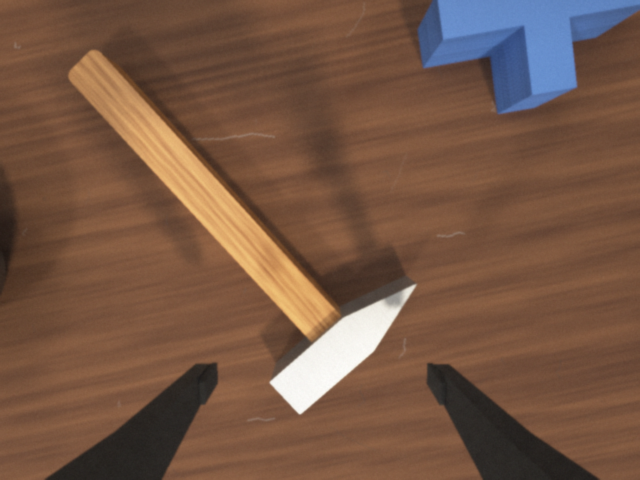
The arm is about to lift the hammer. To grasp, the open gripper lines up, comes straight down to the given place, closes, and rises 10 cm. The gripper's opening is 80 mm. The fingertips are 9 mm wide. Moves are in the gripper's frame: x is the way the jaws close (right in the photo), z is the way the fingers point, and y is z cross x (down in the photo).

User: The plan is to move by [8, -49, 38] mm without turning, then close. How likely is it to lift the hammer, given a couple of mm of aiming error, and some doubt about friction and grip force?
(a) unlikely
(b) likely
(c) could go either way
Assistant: a

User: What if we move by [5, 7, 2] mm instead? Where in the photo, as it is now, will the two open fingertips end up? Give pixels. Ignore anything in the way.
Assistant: [232, 387] and [437, 388]

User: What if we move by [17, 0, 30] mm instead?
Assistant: [273, 343] and [443, 343]

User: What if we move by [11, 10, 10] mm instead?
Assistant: [253, 383] and [445, 384]

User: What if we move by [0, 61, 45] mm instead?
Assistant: [246, 446] and [398, 446]

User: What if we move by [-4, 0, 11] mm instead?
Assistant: [216, 361] and [409, 361]

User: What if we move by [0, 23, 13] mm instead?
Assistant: [228, 409] and [416, 410]

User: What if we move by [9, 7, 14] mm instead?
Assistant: [248, 373] and [436, 373]
